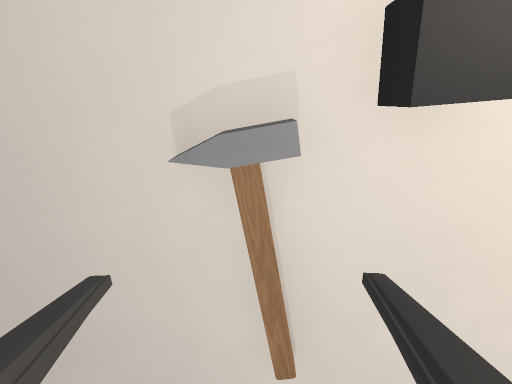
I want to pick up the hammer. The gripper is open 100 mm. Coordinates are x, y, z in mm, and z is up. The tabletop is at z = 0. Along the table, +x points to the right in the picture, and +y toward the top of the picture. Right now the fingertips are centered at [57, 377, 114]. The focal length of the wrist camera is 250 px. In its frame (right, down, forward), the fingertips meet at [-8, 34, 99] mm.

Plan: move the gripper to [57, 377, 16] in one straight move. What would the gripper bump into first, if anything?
Nothing

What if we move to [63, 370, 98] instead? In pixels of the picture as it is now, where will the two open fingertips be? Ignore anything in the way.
[147, 267] and [360, 265]

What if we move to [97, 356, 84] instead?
[224, 273] and [411, 271]

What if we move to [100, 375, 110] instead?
[221, 275] and [463, 273]

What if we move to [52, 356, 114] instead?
[111, 318] and [344, 317]
